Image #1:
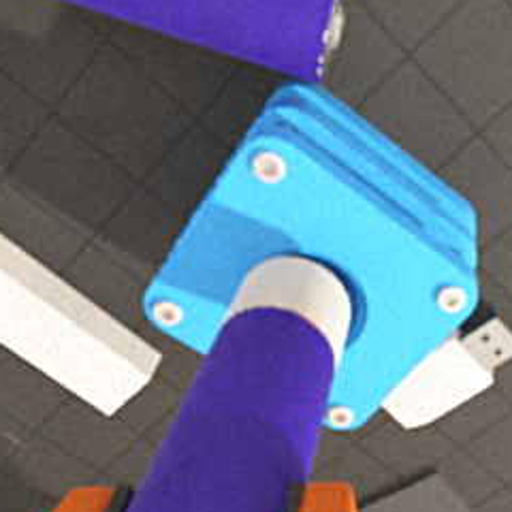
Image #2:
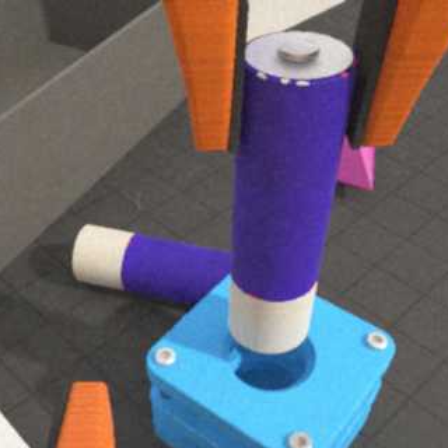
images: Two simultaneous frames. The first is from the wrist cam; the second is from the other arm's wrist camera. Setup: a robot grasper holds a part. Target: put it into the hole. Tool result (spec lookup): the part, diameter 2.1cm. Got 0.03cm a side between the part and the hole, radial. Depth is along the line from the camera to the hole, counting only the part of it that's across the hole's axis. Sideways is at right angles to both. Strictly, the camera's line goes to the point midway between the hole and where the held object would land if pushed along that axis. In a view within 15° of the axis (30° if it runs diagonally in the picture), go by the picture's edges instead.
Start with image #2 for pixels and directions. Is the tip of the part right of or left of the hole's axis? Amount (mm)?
1.2 mm left
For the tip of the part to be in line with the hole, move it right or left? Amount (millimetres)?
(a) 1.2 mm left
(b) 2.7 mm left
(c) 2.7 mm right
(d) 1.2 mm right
d
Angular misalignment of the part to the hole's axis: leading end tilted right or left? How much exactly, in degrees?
1° right
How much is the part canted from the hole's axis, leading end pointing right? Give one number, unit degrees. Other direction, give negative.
1
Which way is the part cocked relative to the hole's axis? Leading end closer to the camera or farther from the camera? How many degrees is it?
2° closer
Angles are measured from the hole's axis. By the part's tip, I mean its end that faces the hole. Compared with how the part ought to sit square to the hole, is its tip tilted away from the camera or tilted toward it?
Toward it
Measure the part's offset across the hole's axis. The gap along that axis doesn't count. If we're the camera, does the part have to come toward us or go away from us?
toward us
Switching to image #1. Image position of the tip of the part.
(295, 306)
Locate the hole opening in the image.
(305, 306)
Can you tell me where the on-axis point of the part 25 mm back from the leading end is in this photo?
(267, 379)
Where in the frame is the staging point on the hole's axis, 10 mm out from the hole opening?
(297, 333)
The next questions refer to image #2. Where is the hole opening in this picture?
(268, 353)
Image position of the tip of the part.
(268, 324)
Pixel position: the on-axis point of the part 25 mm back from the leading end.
(276, 251)
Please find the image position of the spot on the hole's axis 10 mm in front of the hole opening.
(271, 329)
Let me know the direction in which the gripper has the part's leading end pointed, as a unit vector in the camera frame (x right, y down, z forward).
[0.02, 0.66, 0.75]
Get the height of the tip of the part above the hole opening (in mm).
7.0
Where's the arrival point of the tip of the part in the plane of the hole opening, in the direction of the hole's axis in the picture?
(265, 340)
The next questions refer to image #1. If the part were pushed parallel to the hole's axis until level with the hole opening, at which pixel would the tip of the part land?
(301, 287)
